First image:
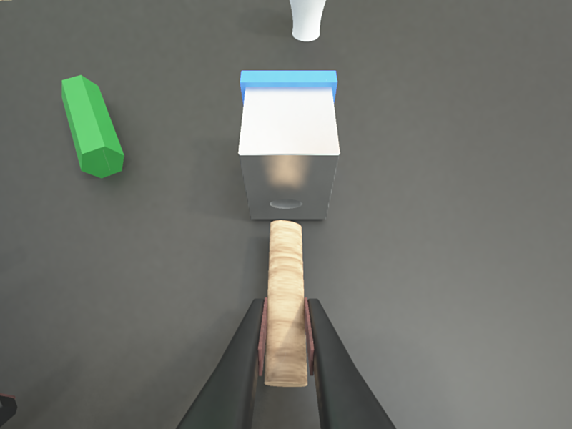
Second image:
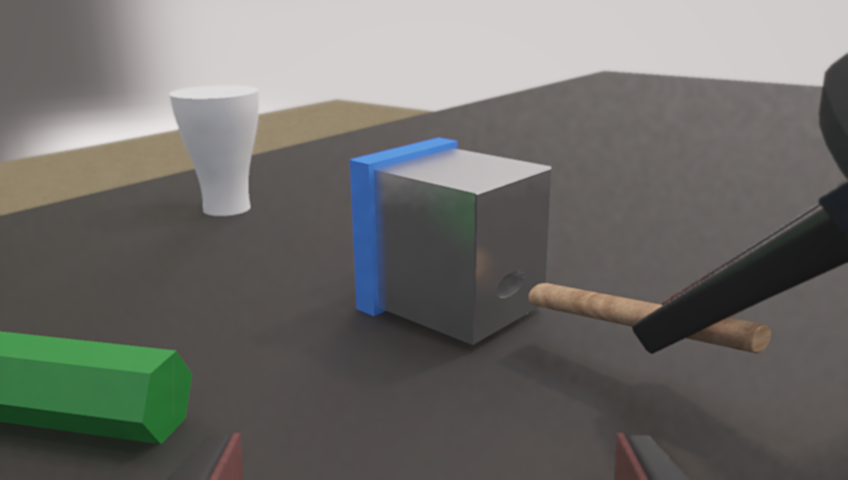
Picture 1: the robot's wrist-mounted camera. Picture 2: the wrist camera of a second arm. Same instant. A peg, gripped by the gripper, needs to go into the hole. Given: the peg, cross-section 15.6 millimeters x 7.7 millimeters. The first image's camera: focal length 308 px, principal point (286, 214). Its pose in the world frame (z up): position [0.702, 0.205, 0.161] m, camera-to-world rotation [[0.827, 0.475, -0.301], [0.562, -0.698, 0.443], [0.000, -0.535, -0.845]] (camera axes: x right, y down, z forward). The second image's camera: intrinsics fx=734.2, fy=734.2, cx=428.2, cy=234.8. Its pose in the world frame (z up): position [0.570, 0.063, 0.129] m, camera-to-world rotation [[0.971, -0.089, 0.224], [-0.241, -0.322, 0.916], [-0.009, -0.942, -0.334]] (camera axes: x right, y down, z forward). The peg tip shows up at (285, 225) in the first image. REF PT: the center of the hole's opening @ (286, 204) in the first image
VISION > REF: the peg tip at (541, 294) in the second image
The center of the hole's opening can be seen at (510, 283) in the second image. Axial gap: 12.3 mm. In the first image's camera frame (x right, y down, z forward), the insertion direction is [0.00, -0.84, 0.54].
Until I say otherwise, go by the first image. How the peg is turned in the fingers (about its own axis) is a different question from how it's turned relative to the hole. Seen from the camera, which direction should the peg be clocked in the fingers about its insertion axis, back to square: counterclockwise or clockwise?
counterclockwise

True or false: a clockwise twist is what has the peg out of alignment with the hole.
True

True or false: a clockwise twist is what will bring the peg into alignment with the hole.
False

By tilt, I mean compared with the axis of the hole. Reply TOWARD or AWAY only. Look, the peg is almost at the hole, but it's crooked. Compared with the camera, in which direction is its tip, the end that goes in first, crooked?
AWAY

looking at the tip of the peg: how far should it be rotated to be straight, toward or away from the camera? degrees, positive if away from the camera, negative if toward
-6°

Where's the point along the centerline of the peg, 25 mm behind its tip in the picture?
(285, 270)

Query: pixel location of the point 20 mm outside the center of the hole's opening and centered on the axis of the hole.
(286, 238)

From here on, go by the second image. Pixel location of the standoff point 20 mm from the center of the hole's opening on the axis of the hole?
(561, 300)

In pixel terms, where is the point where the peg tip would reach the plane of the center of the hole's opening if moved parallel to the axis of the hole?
(510, 284)

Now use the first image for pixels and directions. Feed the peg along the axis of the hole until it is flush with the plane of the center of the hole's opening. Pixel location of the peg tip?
(285, 204)
